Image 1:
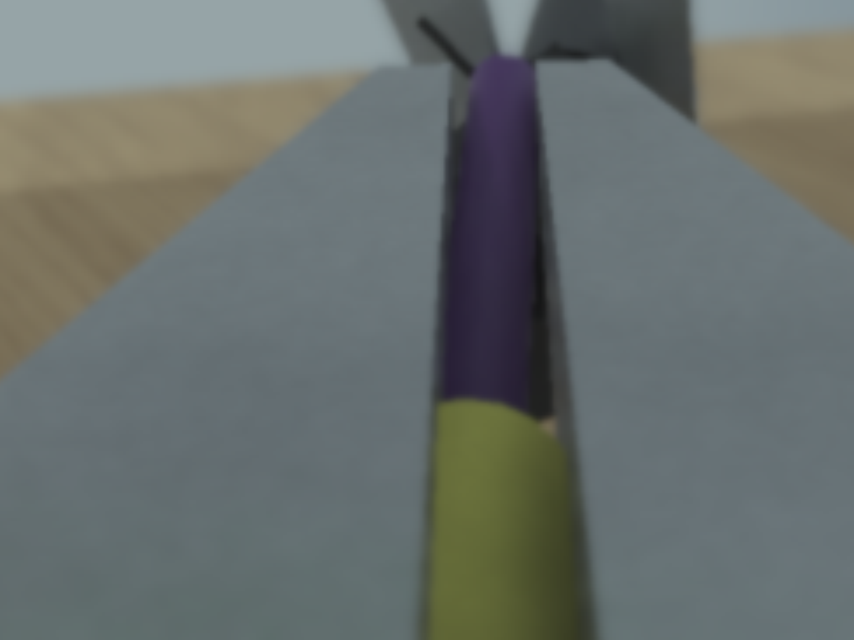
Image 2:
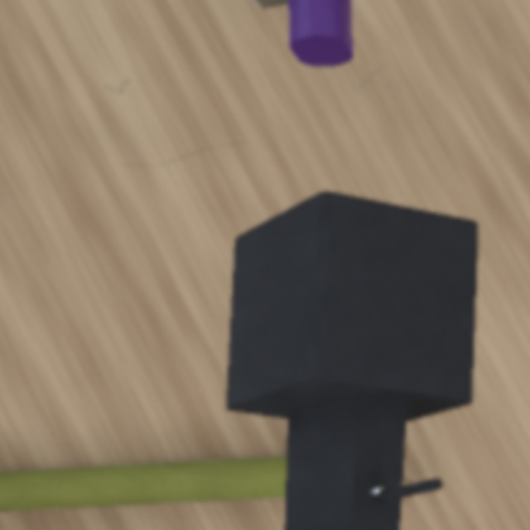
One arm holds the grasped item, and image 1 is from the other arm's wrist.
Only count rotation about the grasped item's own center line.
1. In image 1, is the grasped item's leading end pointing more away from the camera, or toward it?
Toward
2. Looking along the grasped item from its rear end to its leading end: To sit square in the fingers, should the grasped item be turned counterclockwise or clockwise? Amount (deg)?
Counterclockwise, 28 deg
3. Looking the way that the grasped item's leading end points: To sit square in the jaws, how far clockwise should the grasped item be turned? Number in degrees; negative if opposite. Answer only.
-28
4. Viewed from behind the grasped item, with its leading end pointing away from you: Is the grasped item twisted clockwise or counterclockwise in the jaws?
Clockwise
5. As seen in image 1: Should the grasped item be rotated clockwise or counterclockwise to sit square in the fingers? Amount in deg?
Clockwise, 28 deg
